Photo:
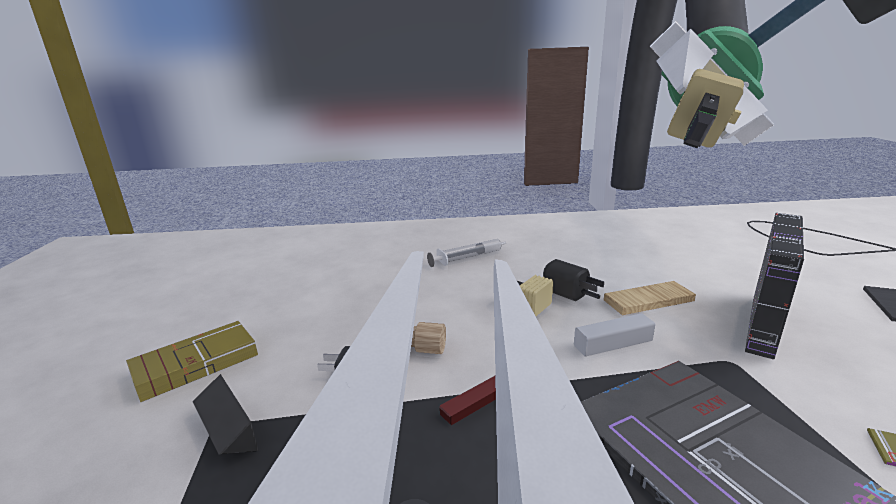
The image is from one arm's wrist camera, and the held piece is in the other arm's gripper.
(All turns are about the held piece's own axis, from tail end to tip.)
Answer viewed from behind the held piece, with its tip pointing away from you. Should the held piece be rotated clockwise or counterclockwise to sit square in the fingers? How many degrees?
counterclockwise, 27°

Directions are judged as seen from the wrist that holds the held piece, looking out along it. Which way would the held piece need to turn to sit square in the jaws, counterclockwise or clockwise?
counterclockwise

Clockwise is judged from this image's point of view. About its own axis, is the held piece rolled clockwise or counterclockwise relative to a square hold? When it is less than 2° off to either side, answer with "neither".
counterclockwise

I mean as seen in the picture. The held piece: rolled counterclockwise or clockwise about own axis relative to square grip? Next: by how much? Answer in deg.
counterclockwise, 27°
